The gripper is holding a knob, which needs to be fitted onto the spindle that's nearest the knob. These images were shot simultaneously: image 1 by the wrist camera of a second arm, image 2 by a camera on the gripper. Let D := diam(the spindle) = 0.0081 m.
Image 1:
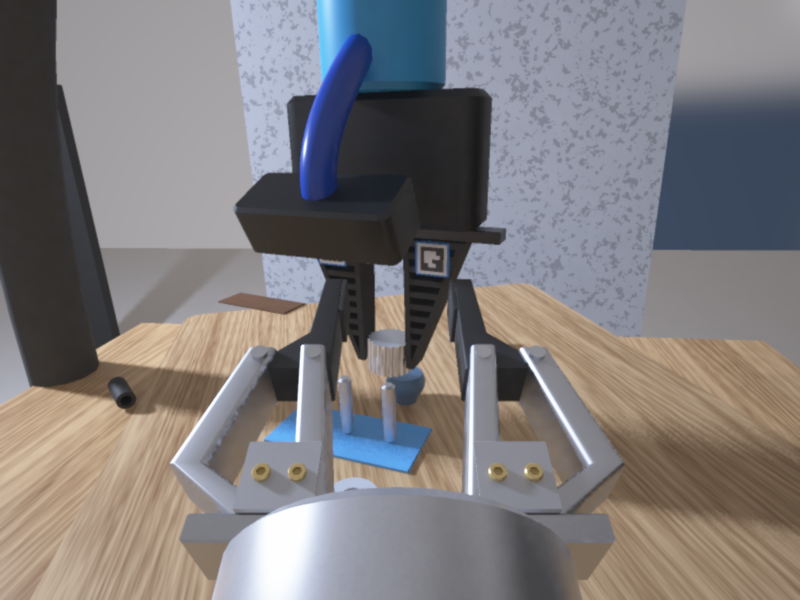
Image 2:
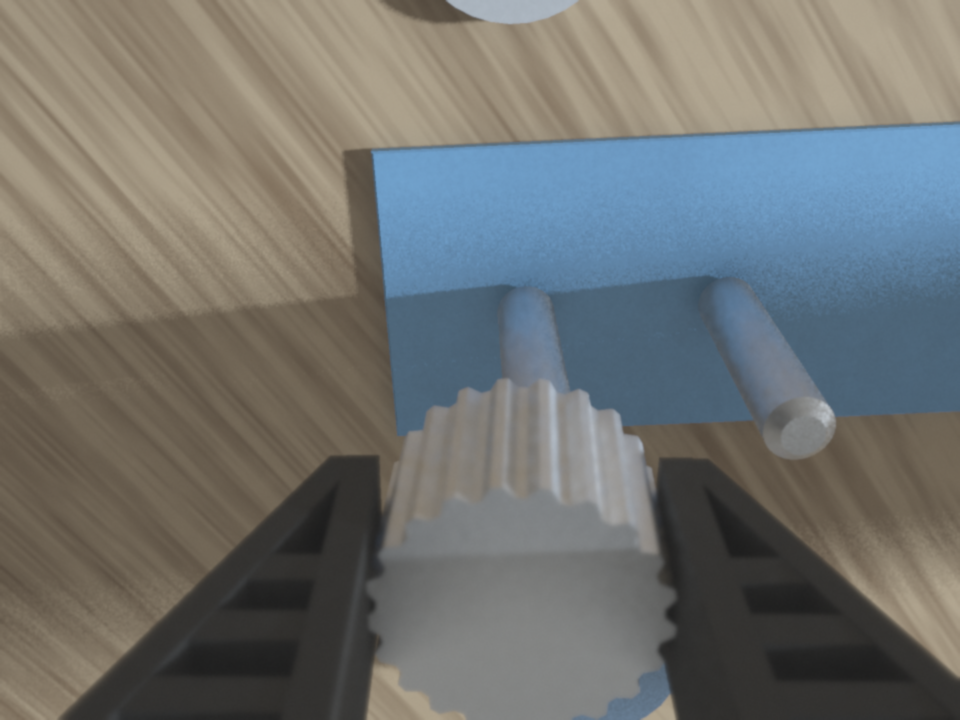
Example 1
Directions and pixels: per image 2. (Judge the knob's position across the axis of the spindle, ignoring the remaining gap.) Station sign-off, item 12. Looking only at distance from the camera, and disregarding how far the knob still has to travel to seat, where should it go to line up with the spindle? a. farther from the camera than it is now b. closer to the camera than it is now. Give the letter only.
a
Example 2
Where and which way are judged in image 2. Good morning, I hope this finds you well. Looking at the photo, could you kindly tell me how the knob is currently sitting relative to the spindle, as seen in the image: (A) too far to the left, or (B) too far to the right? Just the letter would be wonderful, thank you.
A
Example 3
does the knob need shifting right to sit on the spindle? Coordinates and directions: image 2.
yes
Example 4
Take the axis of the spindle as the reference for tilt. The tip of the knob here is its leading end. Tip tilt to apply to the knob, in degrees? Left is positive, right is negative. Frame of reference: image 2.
+3.5°
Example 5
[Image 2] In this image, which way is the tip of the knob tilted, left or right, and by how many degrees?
Right, 3.5 degrees
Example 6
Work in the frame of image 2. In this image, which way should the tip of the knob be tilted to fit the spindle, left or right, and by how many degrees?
Left, 3.5 degrees
